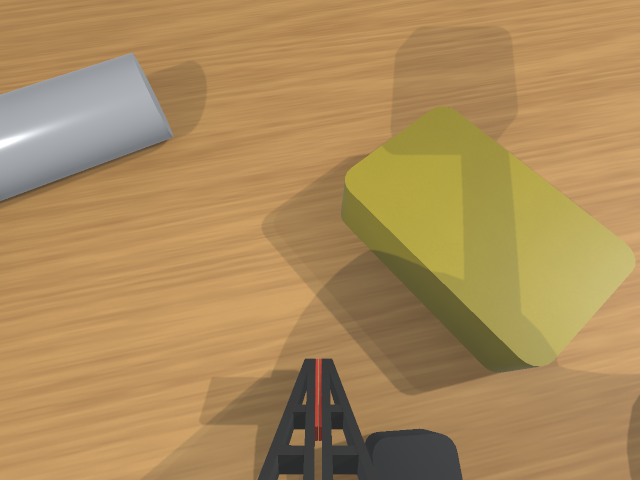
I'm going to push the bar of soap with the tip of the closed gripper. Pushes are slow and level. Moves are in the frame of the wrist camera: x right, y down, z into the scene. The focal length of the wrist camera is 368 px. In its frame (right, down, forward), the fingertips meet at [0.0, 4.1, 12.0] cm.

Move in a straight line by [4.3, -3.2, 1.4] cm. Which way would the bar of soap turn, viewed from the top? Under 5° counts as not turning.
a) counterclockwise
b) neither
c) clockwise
b

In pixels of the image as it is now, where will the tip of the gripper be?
[436, 264]
